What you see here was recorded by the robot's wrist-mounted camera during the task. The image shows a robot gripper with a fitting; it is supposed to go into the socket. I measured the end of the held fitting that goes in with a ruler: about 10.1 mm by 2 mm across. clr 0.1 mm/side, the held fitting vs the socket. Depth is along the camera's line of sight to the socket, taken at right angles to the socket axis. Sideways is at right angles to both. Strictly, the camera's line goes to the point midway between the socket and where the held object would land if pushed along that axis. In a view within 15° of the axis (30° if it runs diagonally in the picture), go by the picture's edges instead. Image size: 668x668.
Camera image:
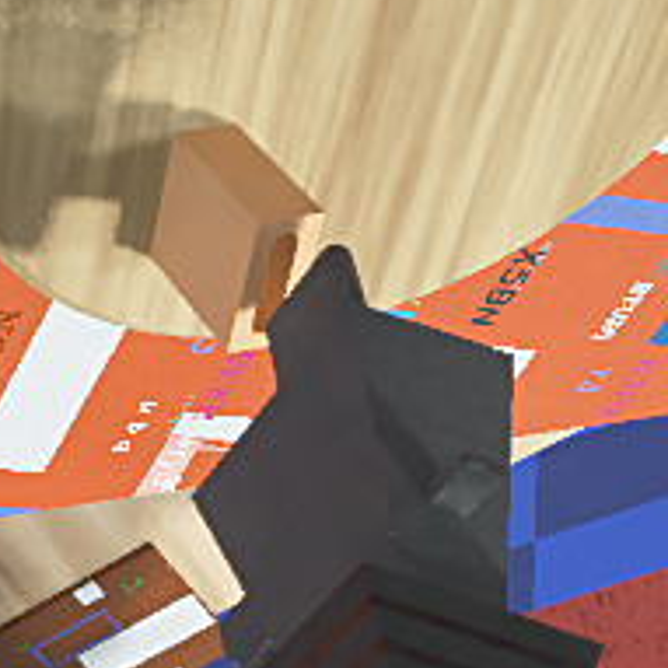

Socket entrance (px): (274, 284)
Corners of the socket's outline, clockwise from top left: (274, 236), (302, 232), (275, 331), (248, 335)
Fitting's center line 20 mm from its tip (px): (352, 474)
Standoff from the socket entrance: 3.3 mm
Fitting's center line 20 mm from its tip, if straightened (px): (475, 472)
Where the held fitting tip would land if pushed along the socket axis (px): (283, 264)

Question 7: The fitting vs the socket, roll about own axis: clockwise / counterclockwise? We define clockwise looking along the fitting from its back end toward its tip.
Clockwise

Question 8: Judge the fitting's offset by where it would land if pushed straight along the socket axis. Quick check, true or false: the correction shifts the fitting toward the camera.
False

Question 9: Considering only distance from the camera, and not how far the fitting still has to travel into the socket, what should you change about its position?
Move it farther from the camera

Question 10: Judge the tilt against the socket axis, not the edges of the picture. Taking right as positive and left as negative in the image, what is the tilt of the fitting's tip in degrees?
17°

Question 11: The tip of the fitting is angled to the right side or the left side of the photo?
It is angled to the right side.

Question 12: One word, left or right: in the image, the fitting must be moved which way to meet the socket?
left

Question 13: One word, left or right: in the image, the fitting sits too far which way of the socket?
right
